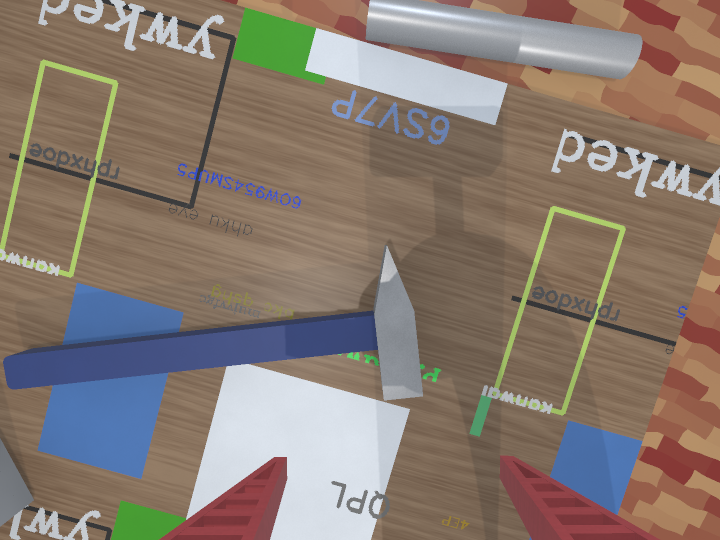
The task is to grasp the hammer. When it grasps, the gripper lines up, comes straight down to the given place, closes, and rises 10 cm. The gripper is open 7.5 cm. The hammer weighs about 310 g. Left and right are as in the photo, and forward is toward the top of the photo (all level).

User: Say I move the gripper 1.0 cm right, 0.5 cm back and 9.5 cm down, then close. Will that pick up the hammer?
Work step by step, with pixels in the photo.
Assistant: Open fingertips: (334, 386) and (461, 385)
Their height above the table: 1.1 cm
Way in: clear.
The fingers overlap it by 1.1 cm from their tips.
Width at the pads: 2.2 cm
Once gripped, the pads press on it head-on.
Weight: about 310 g
Center of mass: (366, 335), 3.7 cm horizontally from the middle of where it's gripped
The pads can hold that.
Answer: Yes.

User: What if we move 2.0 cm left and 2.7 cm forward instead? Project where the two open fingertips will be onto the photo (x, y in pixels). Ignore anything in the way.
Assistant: (228, 392) and (443, 391)

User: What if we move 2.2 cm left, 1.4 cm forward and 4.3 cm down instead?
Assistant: (257, 385) and (421, 384)
